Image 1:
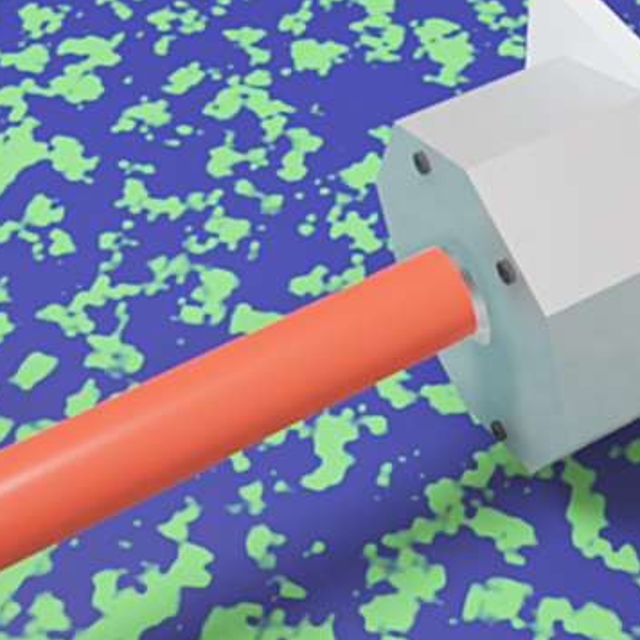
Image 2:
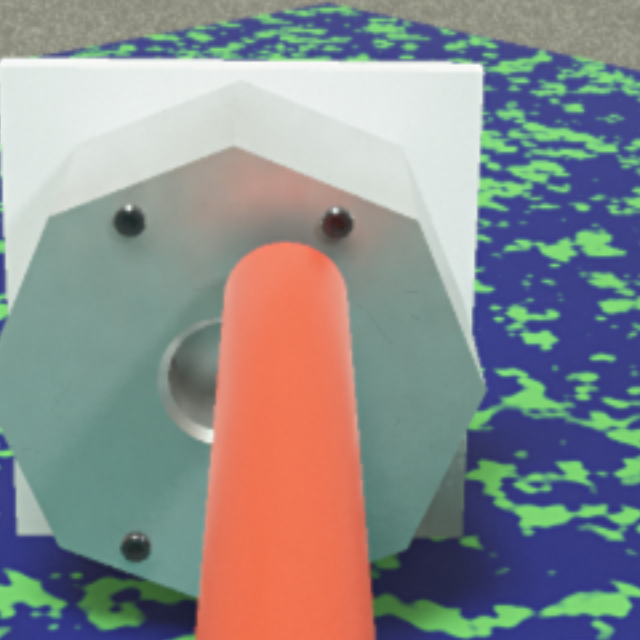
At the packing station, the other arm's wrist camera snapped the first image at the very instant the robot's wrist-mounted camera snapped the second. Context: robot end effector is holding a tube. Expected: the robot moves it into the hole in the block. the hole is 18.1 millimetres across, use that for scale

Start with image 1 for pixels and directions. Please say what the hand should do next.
Shift the tube 2 mm toward the bottom of the picture and 18 mm further from the camera. Then slide it straight in.
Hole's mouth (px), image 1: (462, 296)
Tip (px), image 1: (452, 291)
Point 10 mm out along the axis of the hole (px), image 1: (418, 316)
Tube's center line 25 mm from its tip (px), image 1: (329, 351)
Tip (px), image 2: (285, 300)
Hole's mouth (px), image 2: (227, 381)
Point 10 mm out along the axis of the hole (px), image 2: (225, 409)
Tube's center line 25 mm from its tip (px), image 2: (285, 375)
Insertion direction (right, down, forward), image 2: [-0.02, -0.32, 0.95]
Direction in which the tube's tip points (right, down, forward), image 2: [-0.02, -0.35, 0.94]
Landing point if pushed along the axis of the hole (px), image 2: (285, 282)
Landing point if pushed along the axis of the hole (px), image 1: (486, 275)
